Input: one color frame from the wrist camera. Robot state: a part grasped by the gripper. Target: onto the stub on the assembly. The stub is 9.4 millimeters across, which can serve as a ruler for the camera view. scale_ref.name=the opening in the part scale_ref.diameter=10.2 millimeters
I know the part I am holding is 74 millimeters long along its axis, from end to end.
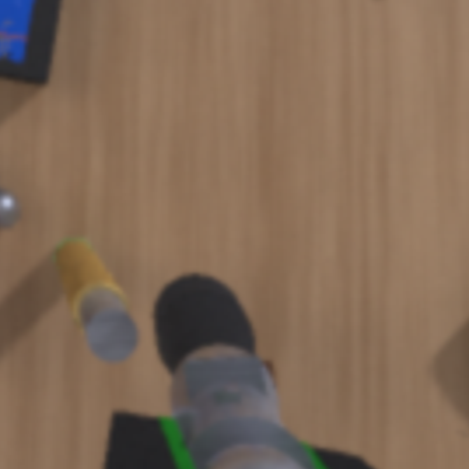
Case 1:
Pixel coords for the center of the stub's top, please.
(112, 335)
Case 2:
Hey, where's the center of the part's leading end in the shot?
(198, 318)
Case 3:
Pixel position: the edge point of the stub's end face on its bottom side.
(113, 362)
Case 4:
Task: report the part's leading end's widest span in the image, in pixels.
94 px
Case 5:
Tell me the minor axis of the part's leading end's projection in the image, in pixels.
87 px
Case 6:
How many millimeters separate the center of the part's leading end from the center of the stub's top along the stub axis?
Hard to tell from nearly end-on: about 1 to 19 mm. A side view would settle it.
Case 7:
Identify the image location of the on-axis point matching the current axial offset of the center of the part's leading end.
(115, 341)
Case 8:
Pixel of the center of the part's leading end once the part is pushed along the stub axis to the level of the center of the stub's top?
(192, 313)
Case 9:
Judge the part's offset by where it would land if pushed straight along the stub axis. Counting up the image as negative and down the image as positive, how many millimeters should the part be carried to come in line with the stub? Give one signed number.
+4.1 mm
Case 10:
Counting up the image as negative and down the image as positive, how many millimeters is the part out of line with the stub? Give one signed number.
-4.1 mm
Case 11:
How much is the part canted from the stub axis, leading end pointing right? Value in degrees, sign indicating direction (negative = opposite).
7
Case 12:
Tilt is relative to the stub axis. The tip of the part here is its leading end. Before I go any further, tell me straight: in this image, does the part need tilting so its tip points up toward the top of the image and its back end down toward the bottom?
No
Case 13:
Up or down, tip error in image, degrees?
Up 5°
